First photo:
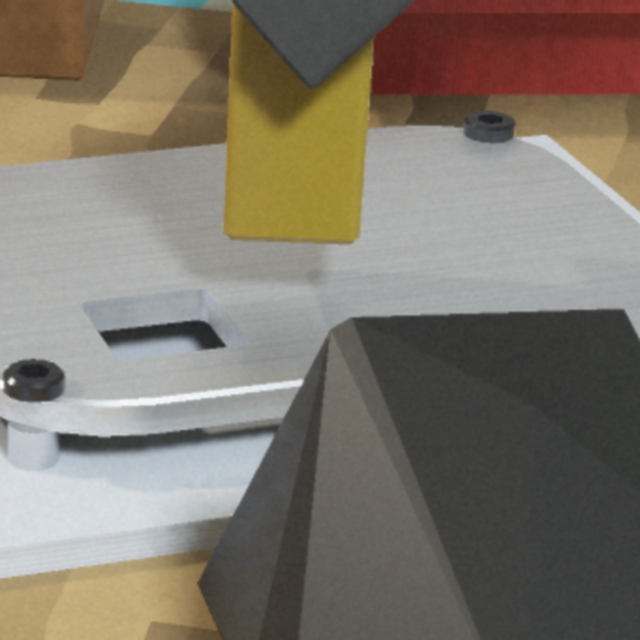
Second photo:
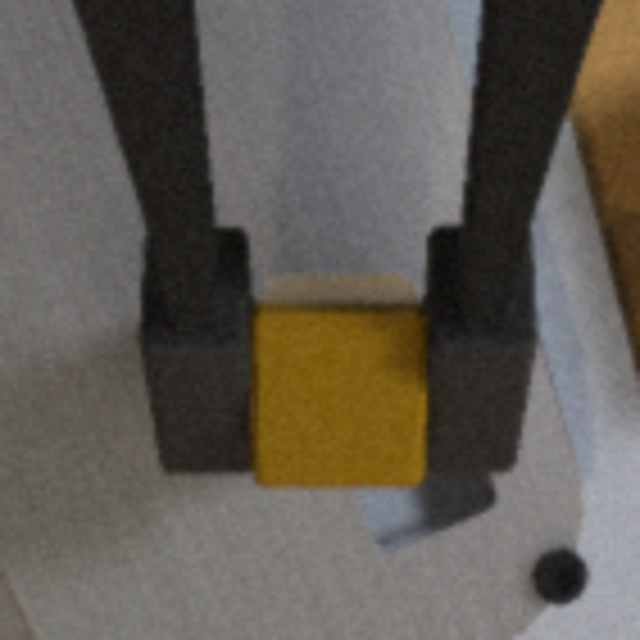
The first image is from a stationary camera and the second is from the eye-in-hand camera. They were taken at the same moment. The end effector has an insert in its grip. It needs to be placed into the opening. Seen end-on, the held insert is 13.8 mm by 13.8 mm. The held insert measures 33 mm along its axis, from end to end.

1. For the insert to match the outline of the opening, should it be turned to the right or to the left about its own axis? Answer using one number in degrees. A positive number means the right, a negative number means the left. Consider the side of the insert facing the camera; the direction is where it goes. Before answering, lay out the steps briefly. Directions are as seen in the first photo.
Across its tip, its midline runs from (230, 223) to (351, 228)
Matched to the opening, that would run from (233, 229) to (347, 222)
So it's rolled about 21° to the left
Final answer: 21
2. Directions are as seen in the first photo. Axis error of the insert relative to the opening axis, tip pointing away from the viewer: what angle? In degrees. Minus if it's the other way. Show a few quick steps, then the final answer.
If it were straight, the insert would be seen about 67° from end-on
It's seen about 75° from end-on
Its tail end leans 75 - 67 = 8° away from the viewer, so its tip points toward the viewer
Final answer: -8
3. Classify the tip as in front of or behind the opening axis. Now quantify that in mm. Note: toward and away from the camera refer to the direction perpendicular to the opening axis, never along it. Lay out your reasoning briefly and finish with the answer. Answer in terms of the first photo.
The first photo: tip at (290, 226), opening at (163, 322)
The second photo: tip at (338, 351), opening at (418, 468)
Let g be the gap along the axis, d the offset away from the first photo's camera, and s the offset to the right in the first photo
s ≈ 12.5 mm
In the first photo it looks 10.2 mm out along the axis: 0.9 g + 0.43 d - 0.01 s = 10.2
In the second photo it looks -13.2 mm out along the axis: 0.25 g - 0.71 d - 0.66 s = -13.2
Solving: g = 7.0 mm, d = 9.4 mm
Final answer: Behind, 9.4 mm
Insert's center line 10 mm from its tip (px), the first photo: (296, 128)
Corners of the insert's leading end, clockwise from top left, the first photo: (231, 208), (350, 212), (352, 245), (229, 240)
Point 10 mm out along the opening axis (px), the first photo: (166, 230)
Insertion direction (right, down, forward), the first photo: [-0.01, 0.84, 0.55]
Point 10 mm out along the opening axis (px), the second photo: (436, 486)
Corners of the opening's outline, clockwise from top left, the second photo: (333, 430), (459, 376), (500, 505), (379, 557)
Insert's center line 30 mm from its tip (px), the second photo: (337, 393)
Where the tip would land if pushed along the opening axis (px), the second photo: (328, 344)
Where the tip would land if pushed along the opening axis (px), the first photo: (287, 288)
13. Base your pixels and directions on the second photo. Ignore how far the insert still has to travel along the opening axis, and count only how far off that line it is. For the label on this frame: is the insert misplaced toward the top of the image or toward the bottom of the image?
Top
